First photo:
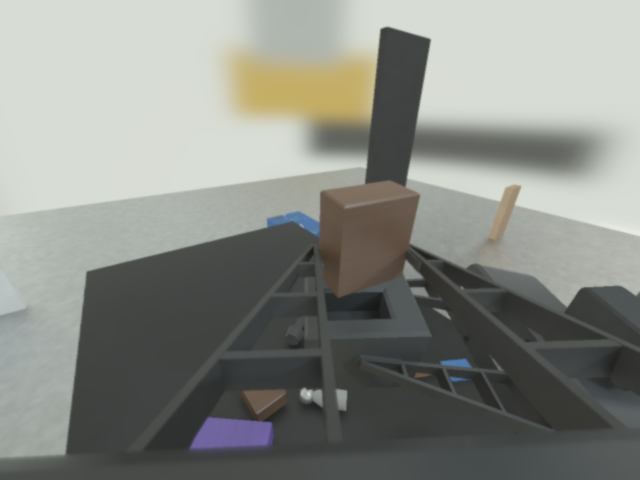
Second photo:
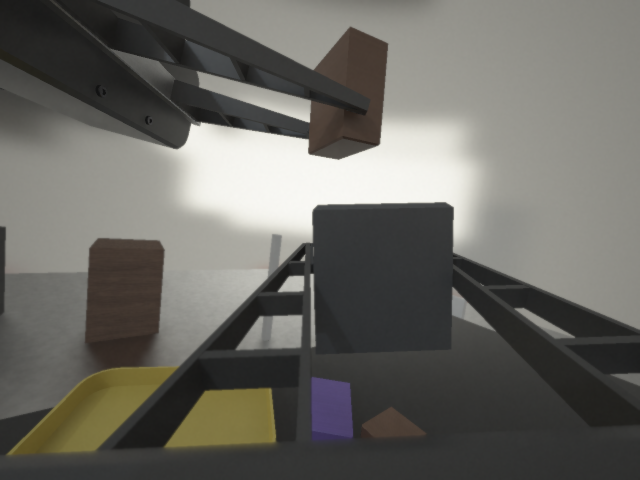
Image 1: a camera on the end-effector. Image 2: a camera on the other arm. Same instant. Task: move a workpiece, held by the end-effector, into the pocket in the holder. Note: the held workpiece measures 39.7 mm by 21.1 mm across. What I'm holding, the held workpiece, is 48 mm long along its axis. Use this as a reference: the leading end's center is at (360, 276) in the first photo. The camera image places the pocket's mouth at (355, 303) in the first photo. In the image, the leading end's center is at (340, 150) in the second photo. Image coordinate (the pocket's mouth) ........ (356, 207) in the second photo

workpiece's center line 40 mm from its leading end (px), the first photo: (368, 207)
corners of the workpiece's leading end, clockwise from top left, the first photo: (320, 275), (377, 258), (399, 277), (338, 297)
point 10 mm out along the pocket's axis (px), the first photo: (357, 291)
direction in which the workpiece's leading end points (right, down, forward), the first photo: [-0.02, 0.87, 0.50]
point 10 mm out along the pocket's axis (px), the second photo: (356, 189)
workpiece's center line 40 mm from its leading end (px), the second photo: (345, 72)
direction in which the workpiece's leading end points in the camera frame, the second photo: [-0.06, 0.99, 0.08]
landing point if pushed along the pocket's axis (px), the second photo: (341, 208)
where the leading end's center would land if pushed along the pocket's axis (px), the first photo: (354, 313)
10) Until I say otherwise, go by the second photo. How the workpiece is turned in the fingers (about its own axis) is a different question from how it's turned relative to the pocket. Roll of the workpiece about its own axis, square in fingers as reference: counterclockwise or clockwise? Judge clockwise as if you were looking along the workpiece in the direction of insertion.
counterclockwise
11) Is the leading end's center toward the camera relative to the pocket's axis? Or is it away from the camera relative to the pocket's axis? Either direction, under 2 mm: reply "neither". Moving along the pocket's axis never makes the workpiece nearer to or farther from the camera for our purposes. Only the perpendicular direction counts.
neither
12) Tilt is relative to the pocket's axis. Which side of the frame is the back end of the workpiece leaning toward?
Right
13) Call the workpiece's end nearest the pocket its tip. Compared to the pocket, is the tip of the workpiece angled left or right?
Left.
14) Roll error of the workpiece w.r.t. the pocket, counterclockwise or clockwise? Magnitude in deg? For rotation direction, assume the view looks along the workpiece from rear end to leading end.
counterclockwise, 24°
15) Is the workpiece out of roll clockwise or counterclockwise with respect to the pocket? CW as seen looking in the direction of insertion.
counterclockwise
